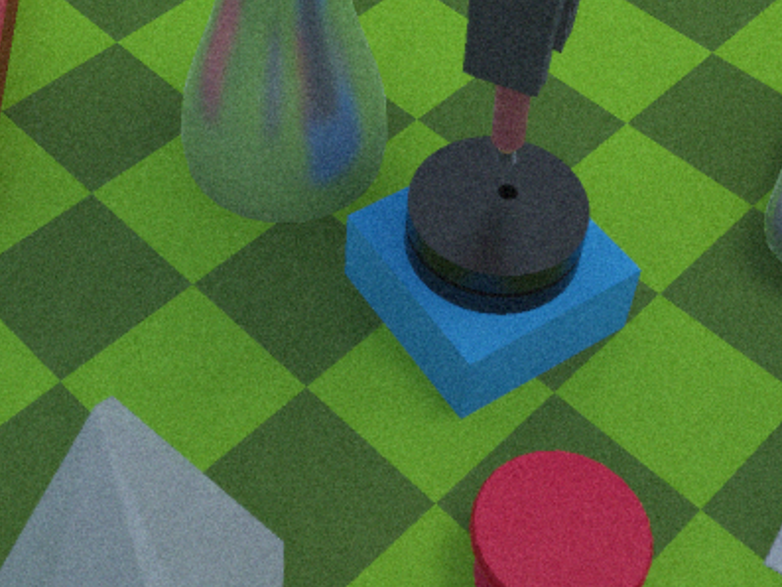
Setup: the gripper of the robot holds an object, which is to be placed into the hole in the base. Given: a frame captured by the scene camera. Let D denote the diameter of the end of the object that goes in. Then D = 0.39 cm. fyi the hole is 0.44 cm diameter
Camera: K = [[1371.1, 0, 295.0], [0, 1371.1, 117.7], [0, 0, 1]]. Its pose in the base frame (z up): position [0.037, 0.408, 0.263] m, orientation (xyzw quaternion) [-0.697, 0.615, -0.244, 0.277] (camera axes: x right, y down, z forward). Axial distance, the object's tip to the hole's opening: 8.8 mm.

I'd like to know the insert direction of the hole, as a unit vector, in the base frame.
[0.00, 0.00, -1.00]

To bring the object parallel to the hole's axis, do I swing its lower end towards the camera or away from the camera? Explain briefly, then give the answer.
If it were straight, the object would be seen about 42° from end-on
It's seen about 39° from end-on
Its top leans 42 - 39 = 3° towards the camera, so its lower end points away from the camera
Answer: Towards

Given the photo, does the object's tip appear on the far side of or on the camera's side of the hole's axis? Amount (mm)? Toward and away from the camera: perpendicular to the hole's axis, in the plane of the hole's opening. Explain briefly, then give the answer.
Lower end at (505, 161), hole at (507, 192)
Gap along the axis ≈ 8.8 mm
Pushed straight in, it lands at (501, 188)
Its miss has a component of 2.6 px away from the camera
Scale that way ≈ 3.47 px/mm
Offset = 2.6 / 3.47 = 0.7 mm
Answer: 0.7 mm to the far side

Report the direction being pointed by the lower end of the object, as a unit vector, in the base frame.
[0.05, -0.04, -1.00]

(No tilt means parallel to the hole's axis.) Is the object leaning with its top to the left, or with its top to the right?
Top to the left

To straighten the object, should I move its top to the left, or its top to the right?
Top to the right

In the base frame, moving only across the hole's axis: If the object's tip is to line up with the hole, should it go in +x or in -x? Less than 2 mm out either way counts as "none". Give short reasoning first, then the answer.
Move right ≈ 1.6 mm, along [-0.11, -0.99, 0.00]
Move away from the camera ≈ -0.8 mm, along [0.99, -0.11, 0.00]
x: 1.6 × -0.11 + -0.8 × 0.99 = -1.0 mm
Answer: none

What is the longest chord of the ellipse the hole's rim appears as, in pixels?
21

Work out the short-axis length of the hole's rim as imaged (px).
15

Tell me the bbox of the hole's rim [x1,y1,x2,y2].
[497, 184, 518, 199]

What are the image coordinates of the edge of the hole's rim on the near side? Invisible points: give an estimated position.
(506, 199)

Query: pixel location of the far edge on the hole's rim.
(509, 184)

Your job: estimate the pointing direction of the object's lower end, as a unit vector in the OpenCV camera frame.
[0.04, 0.65, 0.75]

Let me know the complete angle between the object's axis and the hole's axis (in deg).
3
